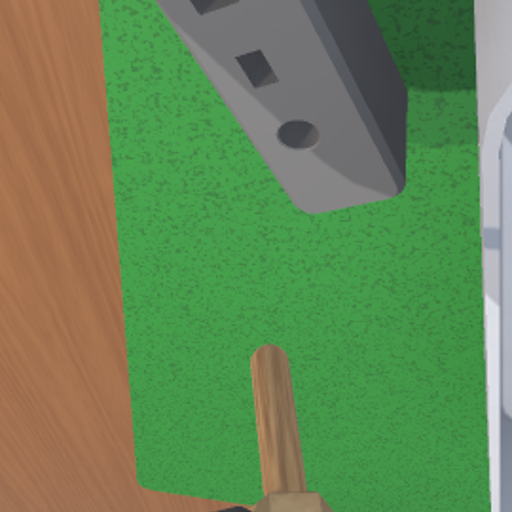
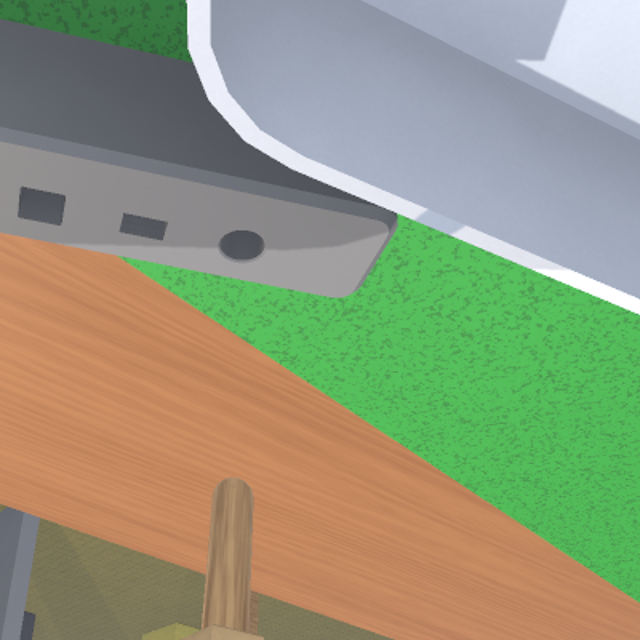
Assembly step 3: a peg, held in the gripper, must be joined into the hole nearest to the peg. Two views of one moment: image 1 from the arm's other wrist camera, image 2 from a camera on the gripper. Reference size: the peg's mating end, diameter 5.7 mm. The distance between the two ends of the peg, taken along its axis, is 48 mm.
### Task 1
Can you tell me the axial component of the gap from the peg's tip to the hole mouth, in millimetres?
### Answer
43 mm
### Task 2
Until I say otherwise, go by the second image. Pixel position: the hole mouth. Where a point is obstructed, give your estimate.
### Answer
(242, 246)
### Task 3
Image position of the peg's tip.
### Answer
(233, 483)
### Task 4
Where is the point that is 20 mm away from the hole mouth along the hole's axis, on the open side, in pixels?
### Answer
(238, 345)
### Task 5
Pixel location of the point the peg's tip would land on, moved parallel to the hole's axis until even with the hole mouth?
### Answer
(242, 251)
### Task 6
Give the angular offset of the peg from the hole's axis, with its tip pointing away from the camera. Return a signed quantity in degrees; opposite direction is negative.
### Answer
16
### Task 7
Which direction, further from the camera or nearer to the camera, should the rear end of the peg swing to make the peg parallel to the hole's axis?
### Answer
Further
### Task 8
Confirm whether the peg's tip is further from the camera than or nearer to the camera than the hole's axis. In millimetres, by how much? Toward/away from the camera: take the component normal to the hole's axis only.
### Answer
Further, 1 mm
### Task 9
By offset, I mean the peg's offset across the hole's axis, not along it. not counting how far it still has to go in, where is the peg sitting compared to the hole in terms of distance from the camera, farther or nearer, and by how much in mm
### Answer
farther, 1 mm
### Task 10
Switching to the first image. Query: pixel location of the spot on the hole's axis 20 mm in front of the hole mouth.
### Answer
(288, 225)
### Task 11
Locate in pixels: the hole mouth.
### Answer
(298, 136)
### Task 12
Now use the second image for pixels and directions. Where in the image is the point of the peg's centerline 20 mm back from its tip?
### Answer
(226, 603)
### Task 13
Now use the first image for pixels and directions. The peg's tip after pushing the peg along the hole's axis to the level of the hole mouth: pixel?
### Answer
(293, 139)
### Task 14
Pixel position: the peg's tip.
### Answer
(267, 348)
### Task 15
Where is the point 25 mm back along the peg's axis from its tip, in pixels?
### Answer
(286, 499)
